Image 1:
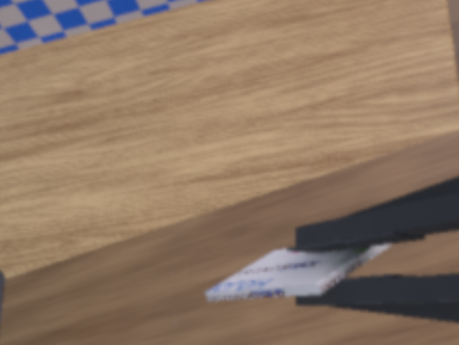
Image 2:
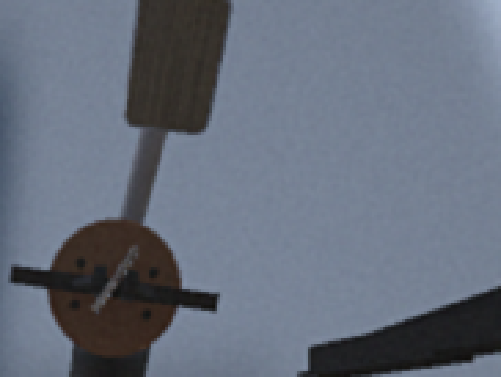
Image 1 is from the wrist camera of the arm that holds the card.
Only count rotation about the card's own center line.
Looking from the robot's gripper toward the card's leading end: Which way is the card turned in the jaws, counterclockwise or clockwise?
counterclockwise
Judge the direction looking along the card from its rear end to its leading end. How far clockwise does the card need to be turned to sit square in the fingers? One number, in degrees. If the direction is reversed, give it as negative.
26.8
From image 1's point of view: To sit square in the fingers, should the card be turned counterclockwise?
no
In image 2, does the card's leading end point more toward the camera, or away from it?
toward
